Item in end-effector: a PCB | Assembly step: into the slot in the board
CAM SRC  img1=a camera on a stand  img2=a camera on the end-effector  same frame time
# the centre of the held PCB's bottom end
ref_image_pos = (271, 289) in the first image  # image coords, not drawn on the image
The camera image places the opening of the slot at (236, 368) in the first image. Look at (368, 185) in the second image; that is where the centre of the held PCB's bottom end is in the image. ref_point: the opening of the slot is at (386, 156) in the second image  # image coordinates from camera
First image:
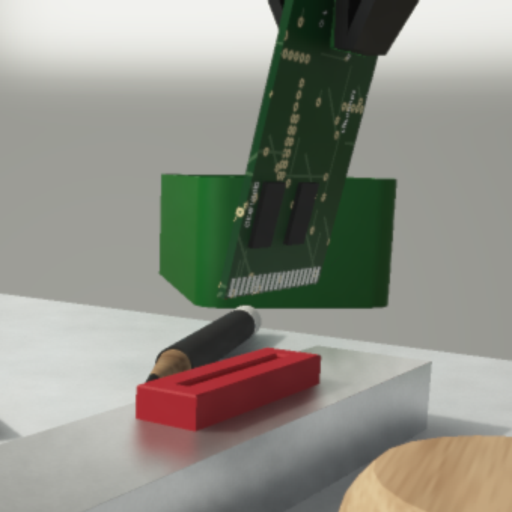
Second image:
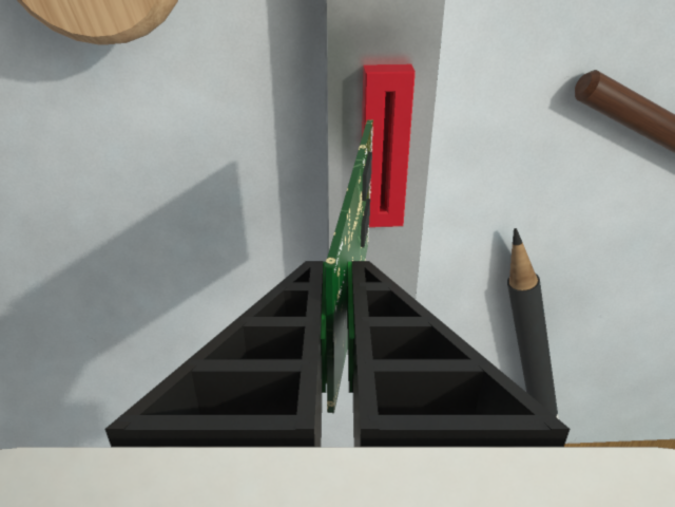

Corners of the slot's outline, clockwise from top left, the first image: (178, 383), (277, 353), (286, 355), (187, 385)
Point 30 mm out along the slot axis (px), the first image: (241, 227)
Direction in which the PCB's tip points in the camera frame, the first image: [-0.19, 0.93, 0.32]
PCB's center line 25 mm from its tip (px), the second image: (356, 233)
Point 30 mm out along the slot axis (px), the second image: (400, 205)
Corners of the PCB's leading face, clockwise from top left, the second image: (367, 119), (373, 120), (368, 242), (363, 242)
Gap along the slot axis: 18 mm
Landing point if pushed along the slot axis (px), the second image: (362, 158)
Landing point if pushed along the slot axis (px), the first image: (267, 373)
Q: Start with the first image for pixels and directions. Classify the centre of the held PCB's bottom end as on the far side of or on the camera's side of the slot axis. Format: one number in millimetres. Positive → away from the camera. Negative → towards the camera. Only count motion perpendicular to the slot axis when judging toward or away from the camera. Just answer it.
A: -3
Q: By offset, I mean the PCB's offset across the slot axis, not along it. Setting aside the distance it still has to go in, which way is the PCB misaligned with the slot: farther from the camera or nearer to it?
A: Nearer
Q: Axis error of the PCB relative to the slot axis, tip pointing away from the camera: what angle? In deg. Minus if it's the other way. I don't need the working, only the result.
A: 5
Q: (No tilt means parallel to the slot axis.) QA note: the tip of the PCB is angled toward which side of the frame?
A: Left
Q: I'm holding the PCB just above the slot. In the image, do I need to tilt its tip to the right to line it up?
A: Yes
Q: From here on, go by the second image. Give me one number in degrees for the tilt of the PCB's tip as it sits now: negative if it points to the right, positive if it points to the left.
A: -12°
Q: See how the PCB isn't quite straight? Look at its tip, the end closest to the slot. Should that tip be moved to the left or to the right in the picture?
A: Left
